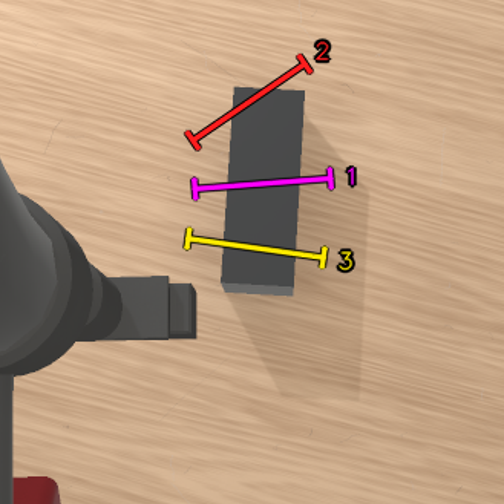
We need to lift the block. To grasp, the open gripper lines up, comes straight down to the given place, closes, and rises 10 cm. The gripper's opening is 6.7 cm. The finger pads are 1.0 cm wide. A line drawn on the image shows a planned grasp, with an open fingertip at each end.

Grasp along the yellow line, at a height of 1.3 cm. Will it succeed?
Yes
